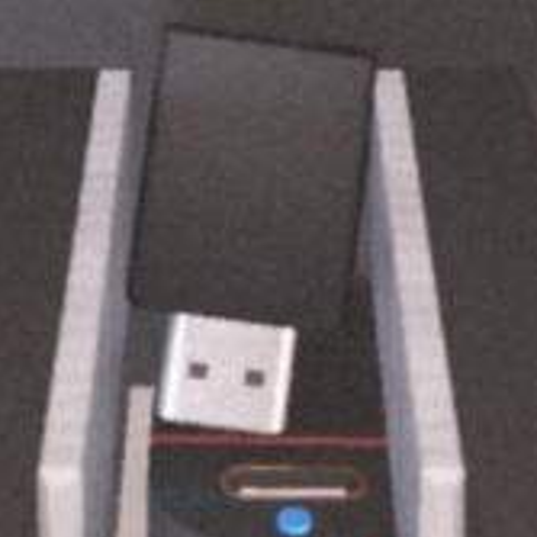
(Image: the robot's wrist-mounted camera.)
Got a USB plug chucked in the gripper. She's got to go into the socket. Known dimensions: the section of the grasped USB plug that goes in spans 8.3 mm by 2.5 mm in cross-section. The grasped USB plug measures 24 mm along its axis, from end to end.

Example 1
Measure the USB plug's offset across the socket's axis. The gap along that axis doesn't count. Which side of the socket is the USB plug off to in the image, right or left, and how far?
Left, 4.8 mm
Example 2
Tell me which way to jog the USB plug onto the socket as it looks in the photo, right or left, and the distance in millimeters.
Right, 4.8 millimeters
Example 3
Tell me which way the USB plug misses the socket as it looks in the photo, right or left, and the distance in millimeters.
Left, 4.8 millimeters
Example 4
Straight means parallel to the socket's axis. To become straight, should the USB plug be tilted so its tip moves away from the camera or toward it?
It should be tilted so its tip moves away from the camera.
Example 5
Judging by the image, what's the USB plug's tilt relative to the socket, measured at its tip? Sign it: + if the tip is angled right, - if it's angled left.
-6.5°
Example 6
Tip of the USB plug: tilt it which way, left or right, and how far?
6.5° to the right
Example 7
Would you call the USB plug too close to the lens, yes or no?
No
